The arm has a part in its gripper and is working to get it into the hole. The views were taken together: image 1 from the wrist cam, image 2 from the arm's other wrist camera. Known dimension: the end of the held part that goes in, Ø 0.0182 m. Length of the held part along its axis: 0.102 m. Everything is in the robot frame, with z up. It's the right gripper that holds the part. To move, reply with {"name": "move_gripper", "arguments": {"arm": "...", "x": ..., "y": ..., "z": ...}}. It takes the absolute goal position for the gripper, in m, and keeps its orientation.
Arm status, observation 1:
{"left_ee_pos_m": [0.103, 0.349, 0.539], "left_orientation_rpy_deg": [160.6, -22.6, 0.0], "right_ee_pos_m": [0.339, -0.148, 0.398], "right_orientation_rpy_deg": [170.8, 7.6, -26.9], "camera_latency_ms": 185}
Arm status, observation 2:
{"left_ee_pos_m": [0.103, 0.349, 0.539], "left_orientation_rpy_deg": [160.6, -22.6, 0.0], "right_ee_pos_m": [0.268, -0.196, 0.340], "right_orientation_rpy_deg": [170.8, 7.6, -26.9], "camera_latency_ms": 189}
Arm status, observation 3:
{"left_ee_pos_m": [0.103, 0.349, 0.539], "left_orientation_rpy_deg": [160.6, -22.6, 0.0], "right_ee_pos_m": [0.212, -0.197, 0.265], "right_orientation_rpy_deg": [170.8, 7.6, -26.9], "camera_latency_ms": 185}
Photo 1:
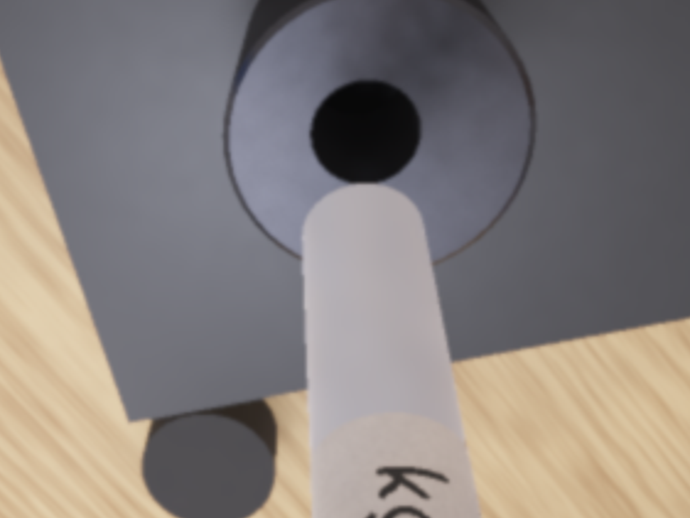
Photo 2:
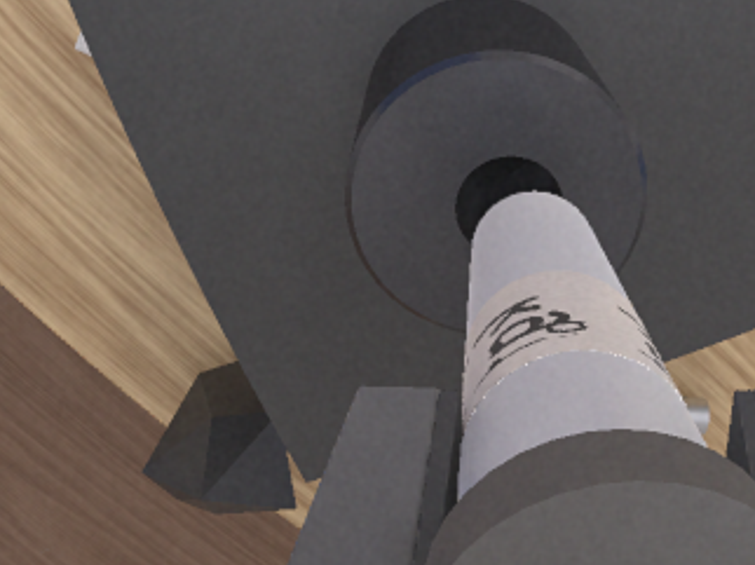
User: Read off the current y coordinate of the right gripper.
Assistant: -0.197 m
